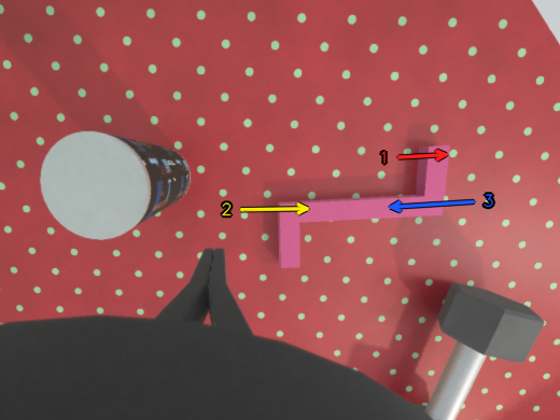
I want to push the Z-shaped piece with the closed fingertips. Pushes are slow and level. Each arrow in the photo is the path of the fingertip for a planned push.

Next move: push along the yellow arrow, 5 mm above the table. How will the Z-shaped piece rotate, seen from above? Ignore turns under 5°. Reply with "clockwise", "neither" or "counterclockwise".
neither
